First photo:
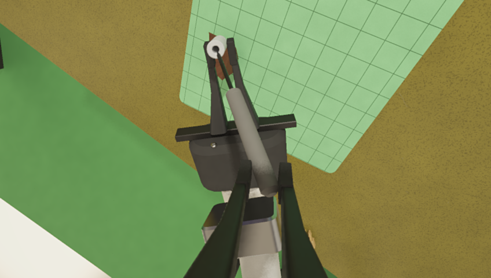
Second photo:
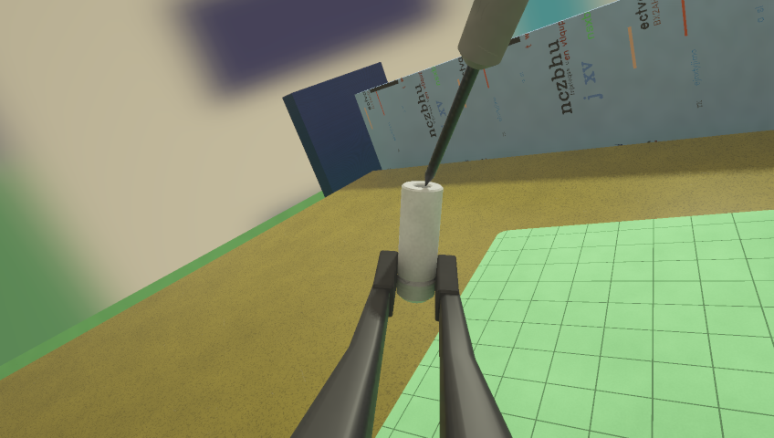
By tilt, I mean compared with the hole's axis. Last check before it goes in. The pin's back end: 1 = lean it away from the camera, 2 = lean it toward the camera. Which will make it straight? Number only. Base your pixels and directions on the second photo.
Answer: 1
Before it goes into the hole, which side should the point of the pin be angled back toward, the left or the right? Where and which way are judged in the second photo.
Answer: It should be angled back toward the right.
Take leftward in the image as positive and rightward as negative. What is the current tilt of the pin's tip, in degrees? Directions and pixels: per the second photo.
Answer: 13°
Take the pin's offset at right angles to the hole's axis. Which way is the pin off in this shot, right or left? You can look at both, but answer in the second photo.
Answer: It's off to the right.
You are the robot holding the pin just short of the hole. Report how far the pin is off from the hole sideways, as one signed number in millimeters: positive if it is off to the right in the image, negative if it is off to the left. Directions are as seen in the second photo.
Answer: +1 mm
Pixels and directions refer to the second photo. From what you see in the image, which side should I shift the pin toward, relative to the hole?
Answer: The left
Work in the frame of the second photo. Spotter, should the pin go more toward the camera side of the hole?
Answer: No
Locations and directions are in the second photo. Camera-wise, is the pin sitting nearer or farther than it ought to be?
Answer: nearer
